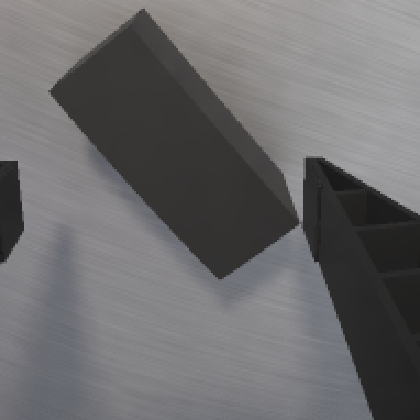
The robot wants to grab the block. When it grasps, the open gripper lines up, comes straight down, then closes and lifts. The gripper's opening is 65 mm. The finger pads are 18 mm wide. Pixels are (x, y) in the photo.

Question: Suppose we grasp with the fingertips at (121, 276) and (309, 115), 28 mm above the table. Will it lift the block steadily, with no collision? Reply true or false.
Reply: true
